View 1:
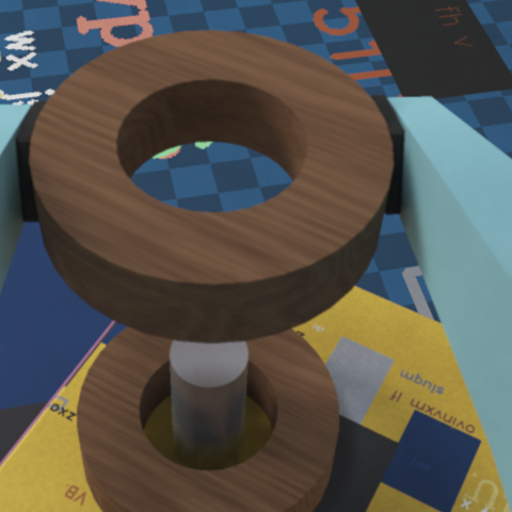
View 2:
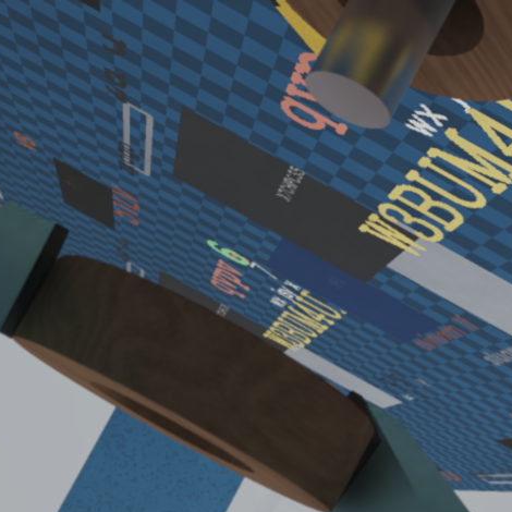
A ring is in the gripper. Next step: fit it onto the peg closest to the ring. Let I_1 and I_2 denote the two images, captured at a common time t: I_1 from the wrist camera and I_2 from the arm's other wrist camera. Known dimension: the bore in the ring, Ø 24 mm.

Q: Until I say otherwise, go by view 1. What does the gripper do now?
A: It's lined up and straight, so guide it straight on.
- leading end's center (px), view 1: (211, 204)
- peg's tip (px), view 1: (209, 353)
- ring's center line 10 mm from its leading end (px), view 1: (212, 150)
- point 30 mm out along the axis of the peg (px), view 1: (210, 231)
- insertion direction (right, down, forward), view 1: [-0.02, 0.70, 0.72]
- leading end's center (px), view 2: (215, 348)
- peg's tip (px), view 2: (347, 100)
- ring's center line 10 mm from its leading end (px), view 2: (177, 416)
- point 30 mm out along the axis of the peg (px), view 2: (241, 293)
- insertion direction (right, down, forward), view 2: [0.47, -0.87, 0.11]
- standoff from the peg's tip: 3.83 cm
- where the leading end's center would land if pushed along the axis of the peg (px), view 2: (353, 95)
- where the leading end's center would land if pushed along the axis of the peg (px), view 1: (209, 366)
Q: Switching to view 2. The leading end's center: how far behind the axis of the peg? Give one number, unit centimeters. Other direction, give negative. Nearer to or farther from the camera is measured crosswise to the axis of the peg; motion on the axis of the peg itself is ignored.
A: -0.24
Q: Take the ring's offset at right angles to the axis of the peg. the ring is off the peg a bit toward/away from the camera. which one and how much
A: toward, 2.4 mm
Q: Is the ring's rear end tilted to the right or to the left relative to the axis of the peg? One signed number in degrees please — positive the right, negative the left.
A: 0
